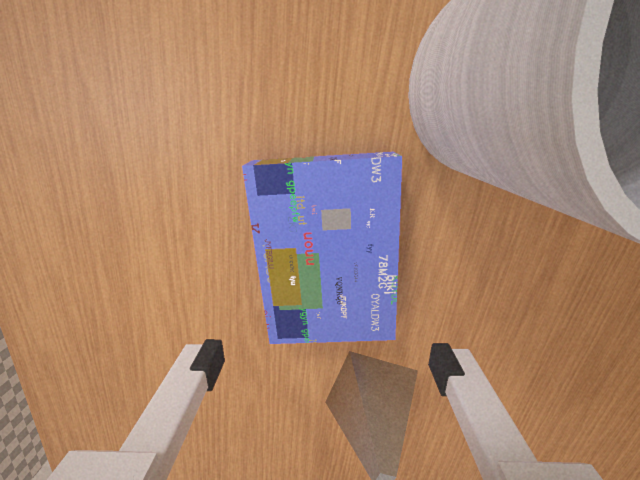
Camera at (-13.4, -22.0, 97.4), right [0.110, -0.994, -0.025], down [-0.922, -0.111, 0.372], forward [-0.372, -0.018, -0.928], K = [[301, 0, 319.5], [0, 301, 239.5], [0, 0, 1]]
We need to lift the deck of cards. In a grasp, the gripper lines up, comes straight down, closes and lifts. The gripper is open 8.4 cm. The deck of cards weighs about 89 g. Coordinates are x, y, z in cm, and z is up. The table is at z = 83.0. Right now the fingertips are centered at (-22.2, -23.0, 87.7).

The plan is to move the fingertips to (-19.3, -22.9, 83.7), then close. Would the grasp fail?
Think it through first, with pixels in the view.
Open fingertips: (247, 247) and (416, 248)
Their height above the table: 0.7 cm
Way in: clear.
The fingers overlap it by 1.1 cm from their tips.
Width at the pads: 6.5 cm
Once gripped, the pads press on it head-on.
Weight: about 89 g
Center of mass: (327, 254), 0.2 cm horizontally from the middle of where it's gripped
The pads can hold that.
Answer: No.

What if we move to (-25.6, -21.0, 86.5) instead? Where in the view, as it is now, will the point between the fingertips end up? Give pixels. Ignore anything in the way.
(276, 384)

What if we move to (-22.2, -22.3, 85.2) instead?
(312, 313)

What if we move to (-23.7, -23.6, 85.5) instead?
(335, 344)

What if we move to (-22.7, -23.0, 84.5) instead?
(325, 314)

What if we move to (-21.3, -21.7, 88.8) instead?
(292, 350)

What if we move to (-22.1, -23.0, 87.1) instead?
(326, 340)
